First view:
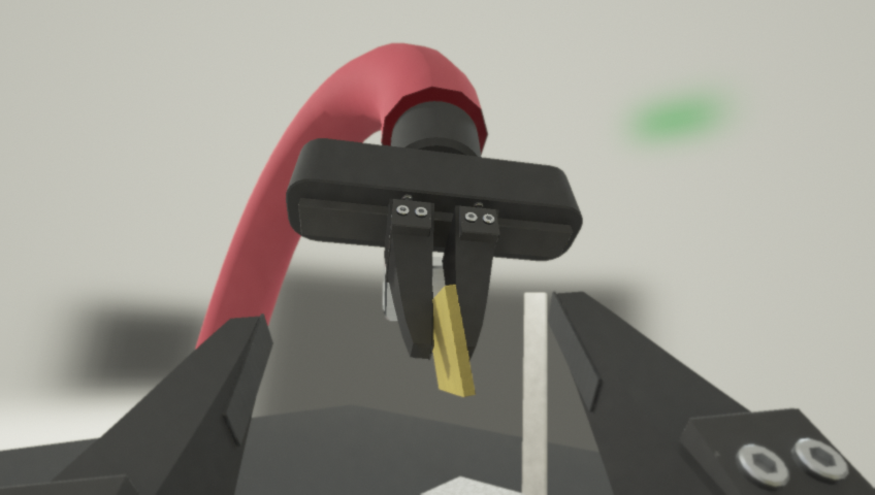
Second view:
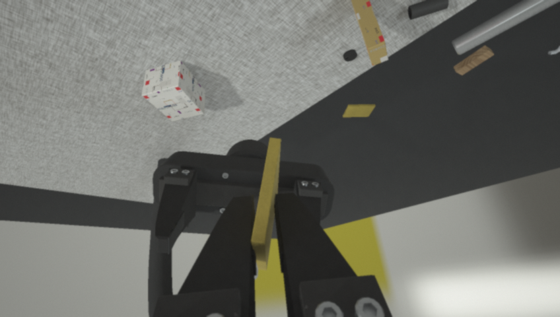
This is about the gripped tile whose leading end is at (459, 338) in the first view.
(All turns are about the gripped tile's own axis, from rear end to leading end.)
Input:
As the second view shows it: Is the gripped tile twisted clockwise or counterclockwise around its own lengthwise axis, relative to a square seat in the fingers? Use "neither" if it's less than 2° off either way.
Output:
clockwise
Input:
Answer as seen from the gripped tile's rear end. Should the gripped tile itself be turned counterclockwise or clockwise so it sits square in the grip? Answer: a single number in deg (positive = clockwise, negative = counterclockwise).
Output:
-13
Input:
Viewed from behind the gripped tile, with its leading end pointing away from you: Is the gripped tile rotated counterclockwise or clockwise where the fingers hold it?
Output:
clockwise
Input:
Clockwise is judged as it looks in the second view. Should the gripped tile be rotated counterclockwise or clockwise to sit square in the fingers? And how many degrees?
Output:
counterclockwise, 13°
